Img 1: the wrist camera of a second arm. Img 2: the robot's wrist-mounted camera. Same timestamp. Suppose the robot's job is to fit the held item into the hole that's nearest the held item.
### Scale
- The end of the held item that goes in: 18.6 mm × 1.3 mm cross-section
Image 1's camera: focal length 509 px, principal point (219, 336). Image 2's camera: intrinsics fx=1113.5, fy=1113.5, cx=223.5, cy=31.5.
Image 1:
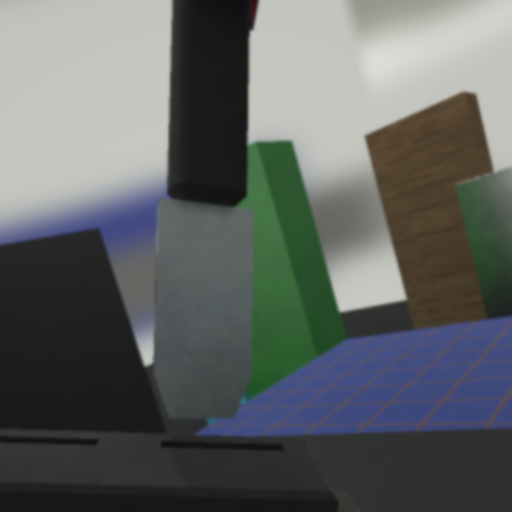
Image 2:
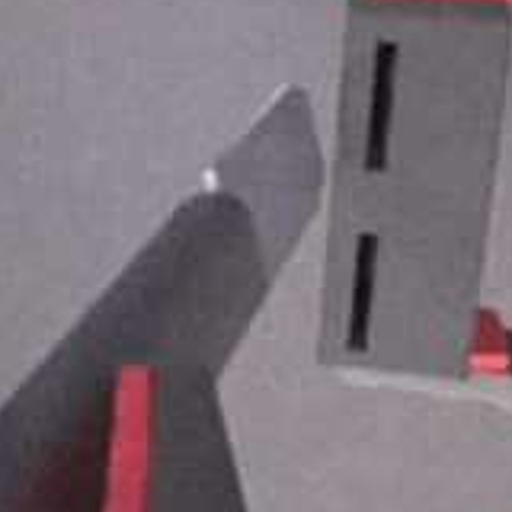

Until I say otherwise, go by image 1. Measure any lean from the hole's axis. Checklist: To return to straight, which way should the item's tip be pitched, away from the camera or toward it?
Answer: The tip should be pitched 11° away from the camera.
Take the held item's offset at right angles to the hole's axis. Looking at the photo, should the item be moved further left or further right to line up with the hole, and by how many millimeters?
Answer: Further right, 3.7 mm
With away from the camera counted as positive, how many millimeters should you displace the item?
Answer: -9.6 mm
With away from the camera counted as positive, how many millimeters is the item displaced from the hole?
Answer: 9.6 mm
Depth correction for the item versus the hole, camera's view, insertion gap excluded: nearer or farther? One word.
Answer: nearer
